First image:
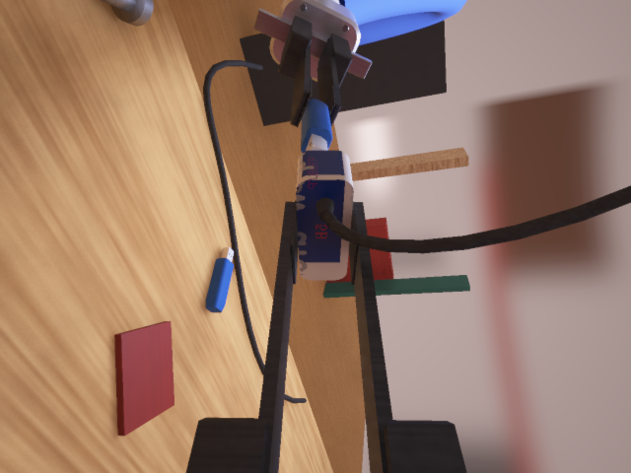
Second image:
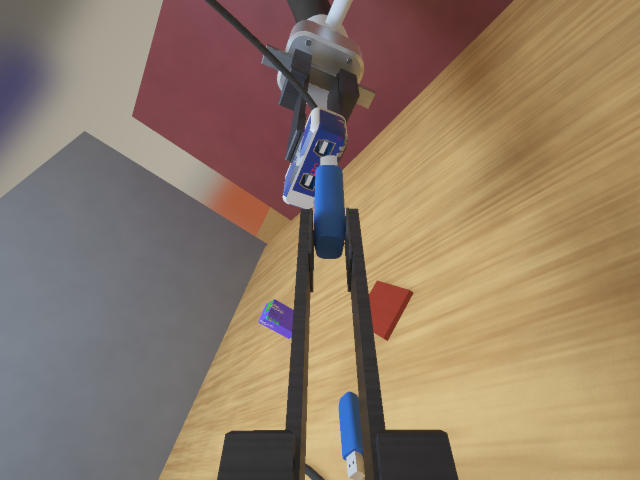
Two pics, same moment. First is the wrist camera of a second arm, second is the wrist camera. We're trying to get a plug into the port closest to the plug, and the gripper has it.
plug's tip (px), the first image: (317, 156)
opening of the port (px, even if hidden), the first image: (323, 171)
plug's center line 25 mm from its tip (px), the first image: (315, 132)
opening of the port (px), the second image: (323, 148)
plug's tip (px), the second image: (328, 162)
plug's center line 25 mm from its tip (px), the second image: (328, 197)
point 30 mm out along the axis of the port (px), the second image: (324, 182)
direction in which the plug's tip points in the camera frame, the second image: [0.01, -0.72, 0.69]
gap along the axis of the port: 11.8 mm
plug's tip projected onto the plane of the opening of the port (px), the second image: (328, 150)
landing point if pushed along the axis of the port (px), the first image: (317, 172)
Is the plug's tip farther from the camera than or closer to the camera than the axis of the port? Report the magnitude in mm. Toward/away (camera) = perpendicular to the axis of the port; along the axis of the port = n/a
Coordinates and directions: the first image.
0.0 mm
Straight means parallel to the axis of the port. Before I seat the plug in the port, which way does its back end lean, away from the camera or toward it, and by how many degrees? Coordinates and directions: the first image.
Away from the camera, by 4 degrees.
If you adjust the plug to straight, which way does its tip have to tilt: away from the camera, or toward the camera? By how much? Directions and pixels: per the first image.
Away from the camera, 4 degrees
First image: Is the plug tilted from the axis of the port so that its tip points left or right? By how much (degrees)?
1° right
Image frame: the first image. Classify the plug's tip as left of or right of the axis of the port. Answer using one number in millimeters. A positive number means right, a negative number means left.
-2.3
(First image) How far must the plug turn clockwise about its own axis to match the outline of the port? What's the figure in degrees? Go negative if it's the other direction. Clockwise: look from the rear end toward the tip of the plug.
+20
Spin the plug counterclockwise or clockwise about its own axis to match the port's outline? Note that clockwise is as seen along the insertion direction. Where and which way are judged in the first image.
clockwise
